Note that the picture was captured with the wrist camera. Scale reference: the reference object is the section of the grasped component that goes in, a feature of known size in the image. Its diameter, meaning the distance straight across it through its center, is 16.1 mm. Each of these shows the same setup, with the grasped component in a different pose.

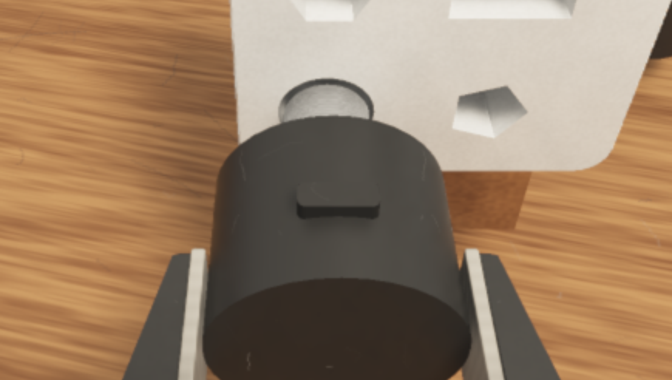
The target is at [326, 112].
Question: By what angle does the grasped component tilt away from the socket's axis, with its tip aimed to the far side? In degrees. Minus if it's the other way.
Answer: 0
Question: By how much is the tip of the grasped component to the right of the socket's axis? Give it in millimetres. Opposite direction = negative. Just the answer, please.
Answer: 0
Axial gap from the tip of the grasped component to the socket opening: 0 mm

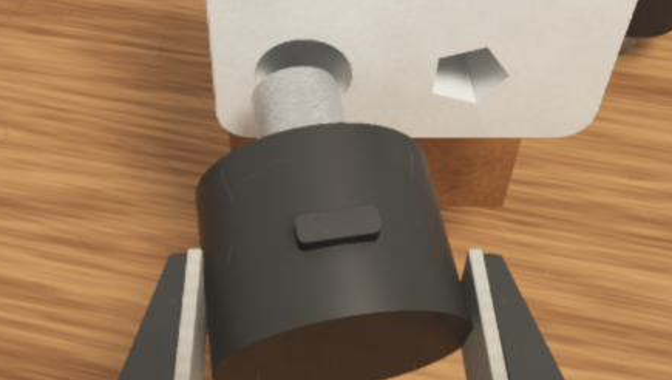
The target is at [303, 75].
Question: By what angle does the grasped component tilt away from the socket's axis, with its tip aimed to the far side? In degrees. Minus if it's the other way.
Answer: -12
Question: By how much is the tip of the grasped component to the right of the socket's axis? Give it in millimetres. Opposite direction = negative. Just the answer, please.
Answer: -2
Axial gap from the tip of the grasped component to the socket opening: 4 mm

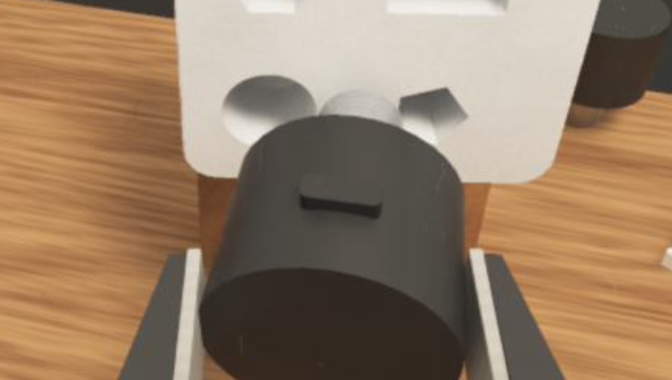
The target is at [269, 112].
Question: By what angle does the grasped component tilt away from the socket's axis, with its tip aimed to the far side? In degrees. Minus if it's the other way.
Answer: -5
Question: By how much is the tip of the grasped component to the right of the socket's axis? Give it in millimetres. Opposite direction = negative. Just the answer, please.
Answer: 18
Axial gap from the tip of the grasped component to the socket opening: 2 mm

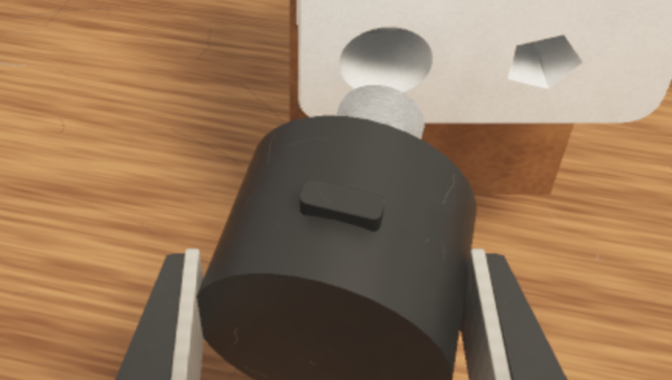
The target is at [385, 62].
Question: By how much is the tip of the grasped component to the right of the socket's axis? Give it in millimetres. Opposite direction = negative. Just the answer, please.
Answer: -2
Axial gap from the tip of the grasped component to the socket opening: 11 mm

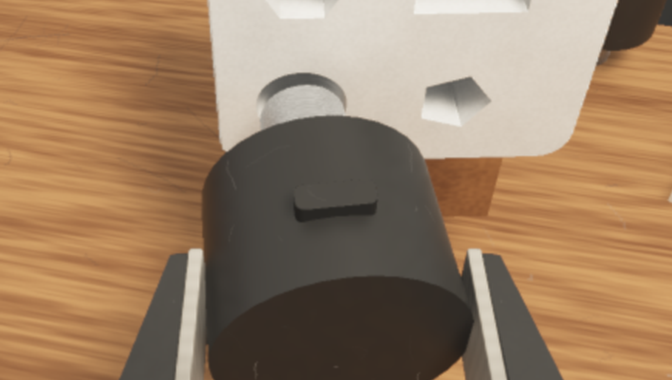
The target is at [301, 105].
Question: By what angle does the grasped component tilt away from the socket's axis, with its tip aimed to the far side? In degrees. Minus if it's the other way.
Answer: 0
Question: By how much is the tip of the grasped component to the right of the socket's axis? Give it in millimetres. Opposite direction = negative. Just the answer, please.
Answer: 0
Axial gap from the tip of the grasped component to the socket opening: 7 mm

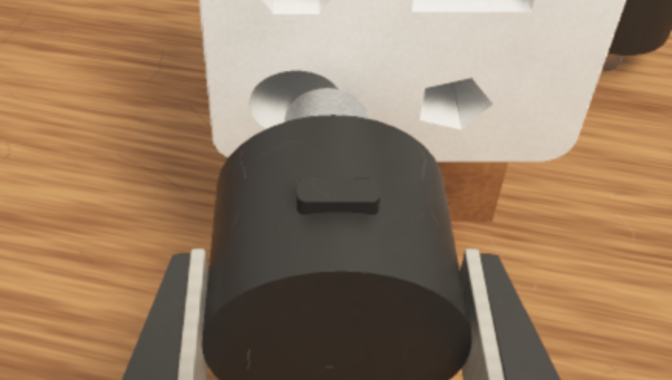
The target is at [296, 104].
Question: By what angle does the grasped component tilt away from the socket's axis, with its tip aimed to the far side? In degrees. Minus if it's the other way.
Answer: 2
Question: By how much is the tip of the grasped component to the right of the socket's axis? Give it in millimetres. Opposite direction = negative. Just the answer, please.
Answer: 6
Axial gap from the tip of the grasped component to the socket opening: 4 mm

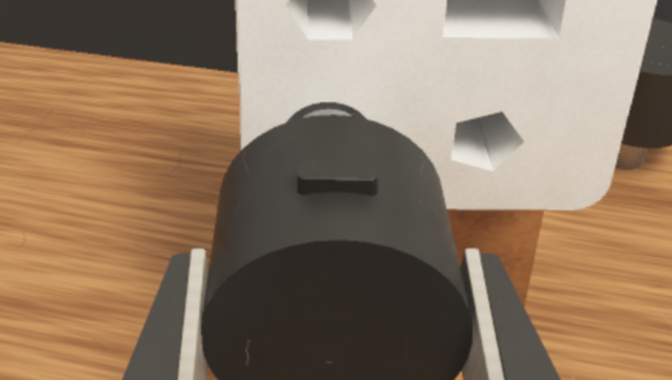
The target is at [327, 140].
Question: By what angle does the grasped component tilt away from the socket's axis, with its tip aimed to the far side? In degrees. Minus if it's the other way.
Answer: 0
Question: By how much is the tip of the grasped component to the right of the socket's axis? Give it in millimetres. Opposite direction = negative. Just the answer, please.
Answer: 0
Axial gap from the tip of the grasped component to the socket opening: 0 mm

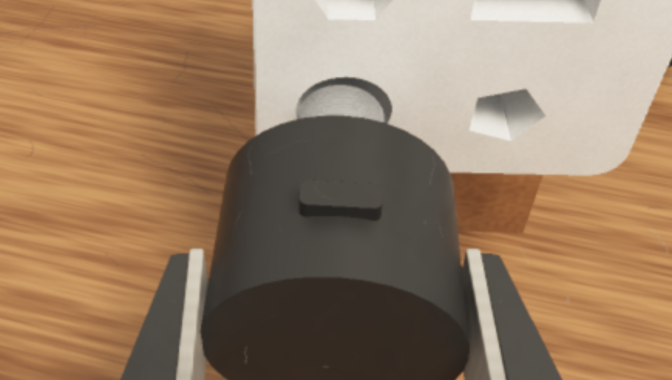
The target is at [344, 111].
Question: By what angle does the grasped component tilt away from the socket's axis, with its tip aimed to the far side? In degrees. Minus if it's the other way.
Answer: 0
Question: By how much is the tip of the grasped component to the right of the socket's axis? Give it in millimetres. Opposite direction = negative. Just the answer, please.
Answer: -1
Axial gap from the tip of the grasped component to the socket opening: 1 mm
